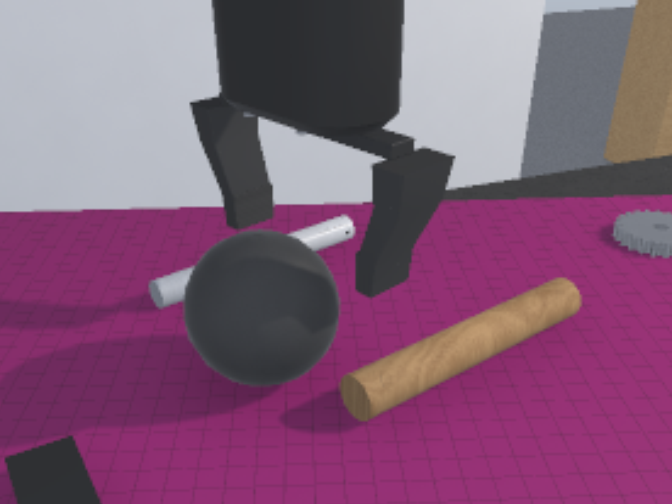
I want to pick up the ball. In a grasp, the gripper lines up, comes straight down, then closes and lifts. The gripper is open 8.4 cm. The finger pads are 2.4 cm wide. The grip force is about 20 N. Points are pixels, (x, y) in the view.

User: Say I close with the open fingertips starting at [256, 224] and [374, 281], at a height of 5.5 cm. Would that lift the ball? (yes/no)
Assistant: no
